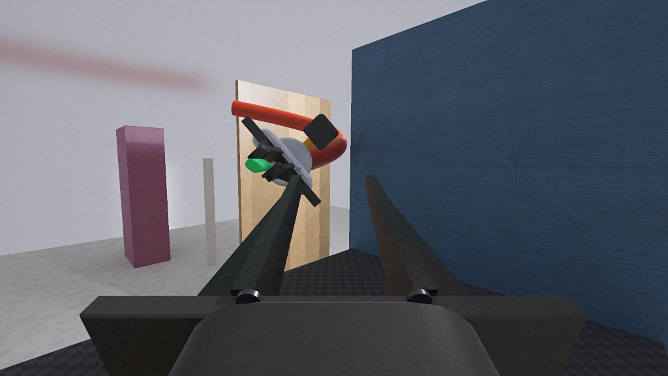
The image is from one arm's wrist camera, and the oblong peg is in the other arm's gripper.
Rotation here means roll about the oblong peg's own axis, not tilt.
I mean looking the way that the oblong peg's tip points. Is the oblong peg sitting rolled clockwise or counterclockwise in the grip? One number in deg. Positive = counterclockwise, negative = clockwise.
-17
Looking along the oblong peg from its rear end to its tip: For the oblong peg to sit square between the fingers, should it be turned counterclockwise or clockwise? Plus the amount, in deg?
Counterclockwise, 17°
